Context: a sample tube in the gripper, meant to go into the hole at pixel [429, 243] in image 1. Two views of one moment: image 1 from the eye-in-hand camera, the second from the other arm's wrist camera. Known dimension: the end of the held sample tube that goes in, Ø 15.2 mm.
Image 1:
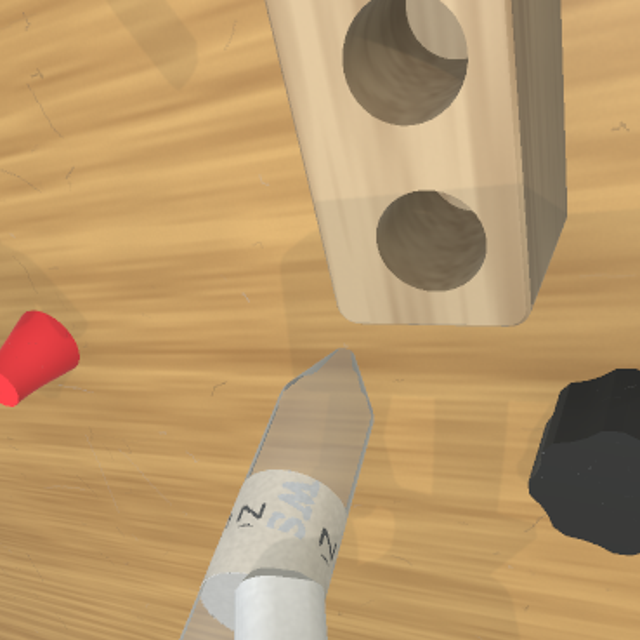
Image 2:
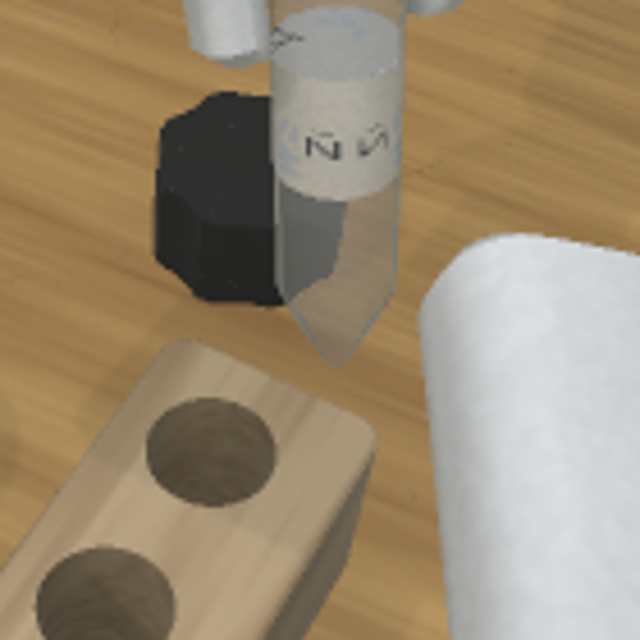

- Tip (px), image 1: [343, 356]
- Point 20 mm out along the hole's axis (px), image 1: [390, 309]
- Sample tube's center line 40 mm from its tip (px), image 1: [279, 546]
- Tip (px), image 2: [335, 355]
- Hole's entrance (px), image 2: [211, 451]
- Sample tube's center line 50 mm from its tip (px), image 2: [337, 42]
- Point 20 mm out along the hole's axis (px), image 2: [219, 364]
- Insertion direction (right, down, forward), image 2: [-0.04, 0.64, 0.77]
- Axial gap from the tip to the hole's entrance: 16 mm
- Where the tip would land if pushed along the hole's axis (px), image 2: [322, 424]
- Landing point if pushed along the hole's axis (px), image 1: [376, 305]
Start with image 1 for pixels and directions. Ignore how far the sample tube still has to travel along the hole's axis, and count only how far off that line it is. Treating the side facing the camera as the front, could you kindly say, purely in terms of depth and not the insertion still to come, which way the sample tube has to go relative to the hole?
Toward the front
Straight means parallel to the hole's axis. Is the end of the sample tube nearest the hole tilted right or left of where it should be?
left
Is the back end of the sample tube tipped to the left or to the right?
right
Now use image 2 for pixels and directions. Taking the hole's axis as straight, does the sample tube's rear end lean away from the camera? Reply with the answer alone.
Yes
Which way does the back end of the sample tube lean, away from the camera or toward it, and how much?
Away from the camera, 6 degrees.
